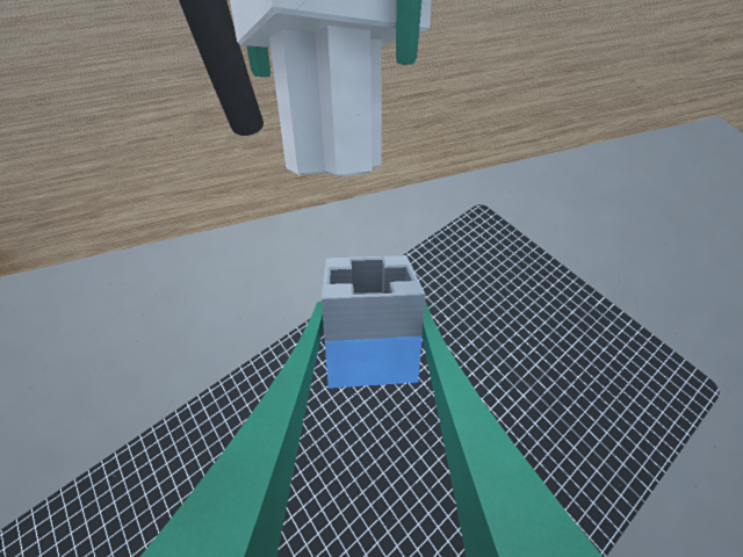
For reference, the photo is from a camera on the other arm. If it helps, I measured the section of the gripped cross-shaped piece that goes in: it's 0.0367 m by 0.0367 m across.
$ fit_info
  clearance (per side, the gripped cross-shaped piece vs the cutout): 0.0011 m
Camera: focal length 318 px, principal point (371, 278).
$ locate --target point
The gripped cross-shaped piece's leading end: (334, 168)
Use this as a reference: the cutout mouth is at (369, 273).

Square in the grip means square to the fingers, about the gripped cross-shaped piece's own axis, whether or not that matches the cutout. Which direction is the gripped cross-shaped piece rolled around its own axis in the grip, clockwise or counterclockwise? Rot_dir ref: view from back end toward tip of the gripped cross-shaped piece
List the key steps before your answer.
Across its tip, its midline runs from (294, 172) to (370, 165)
Square in the fingers, that would run from (307, 175) to (357, 163)
So it's rolled about 29° clockwise
Final answer: Clockwise

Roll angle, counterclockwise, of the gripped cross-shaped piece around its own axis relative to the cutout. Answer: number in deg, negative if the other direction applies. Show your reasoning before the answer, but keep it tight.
Across its tip, its midline runs from (294, 172) to (370, 165)
Matched to the cutout, that would run from (292, 170) to (375, 167)
So it's rolled about 25° counterclockwise
Final answer: 25

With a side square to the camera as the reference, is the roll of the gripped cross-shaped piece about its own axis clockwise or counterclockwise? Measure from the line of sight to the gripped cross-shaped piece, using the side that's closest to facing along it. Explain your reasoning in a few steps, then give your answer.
Across its tip, its midline runs from (294, 172) to (370, 165)
Square to the camera, that would run from (292, 170) to (375, 167)
So it's rolled about 24° counterclockwise
Final answer: Counterclockwise

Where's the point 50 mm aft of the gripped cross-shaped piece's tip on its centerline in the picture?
(325, 18)

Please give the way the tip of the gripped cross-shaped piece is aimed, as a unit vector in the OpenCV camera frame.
[0.01, 0.89, 0.46]

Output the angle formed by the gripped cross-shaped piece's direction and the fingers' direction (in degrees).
0 degrees

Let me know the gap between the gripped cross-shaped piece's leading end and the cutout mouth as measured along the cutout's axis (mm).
48.8 mm

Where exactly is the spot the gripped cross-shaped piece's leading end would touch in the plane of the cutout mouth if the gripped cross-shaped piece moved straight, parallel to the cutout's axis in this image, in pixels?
(339, 273)

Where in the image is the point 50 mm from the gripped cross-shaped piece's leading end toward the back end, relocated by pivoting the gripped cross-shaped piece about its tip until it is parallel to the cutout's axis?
(327, 19)
